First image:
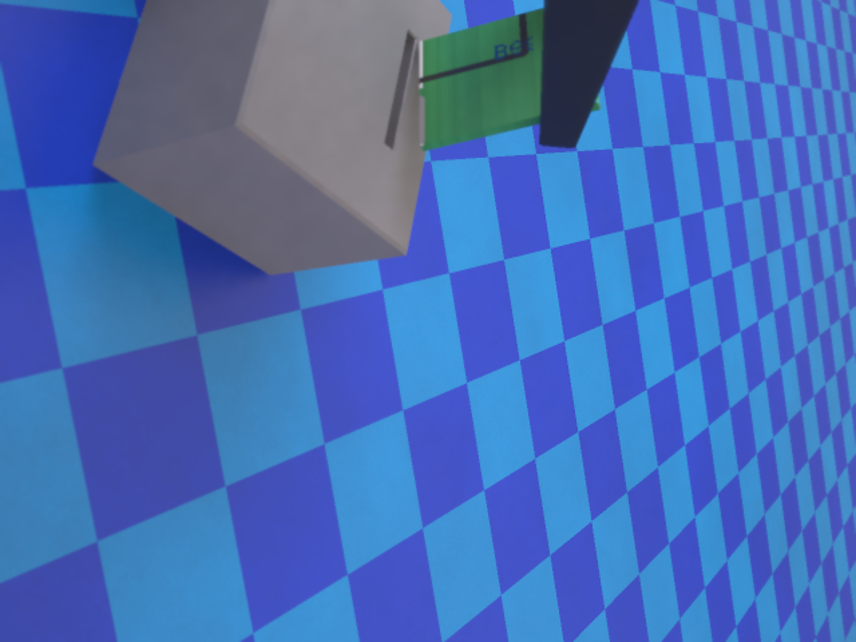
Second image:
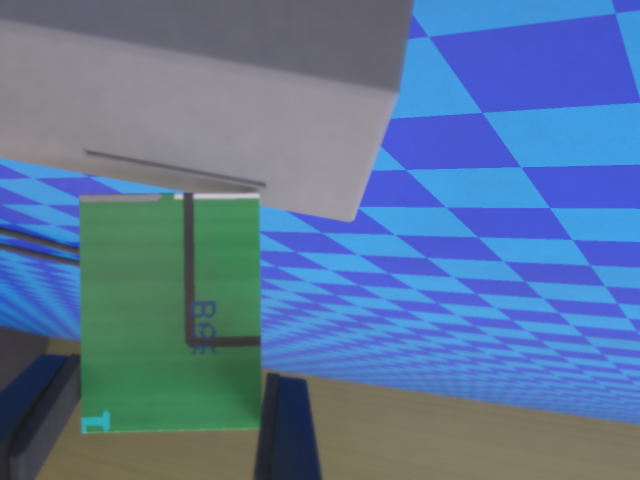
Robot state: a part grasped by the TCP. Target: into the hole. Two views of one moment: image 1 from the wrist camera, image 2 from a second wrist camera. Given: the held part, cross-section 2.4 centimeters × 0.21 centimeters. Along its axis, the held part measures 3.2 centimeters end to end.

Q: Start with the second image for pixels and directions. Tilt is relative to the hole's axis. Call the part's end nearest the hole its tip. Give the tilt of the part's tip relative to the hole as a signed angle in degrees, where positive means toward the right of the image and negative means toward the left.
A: -14°
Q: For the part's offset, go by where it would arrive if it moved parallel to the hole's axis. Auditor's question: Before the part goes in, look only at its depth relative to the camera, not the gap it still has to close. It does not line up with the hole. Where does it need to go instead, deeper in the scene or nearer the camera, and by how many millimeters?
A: Nearer the camera, 2.6 mm
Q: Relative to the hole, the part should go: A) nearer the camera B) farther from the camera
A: A
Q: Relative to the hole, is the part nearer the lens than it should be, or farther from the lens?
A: Farther
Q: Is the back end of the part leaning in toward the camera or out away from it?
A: away
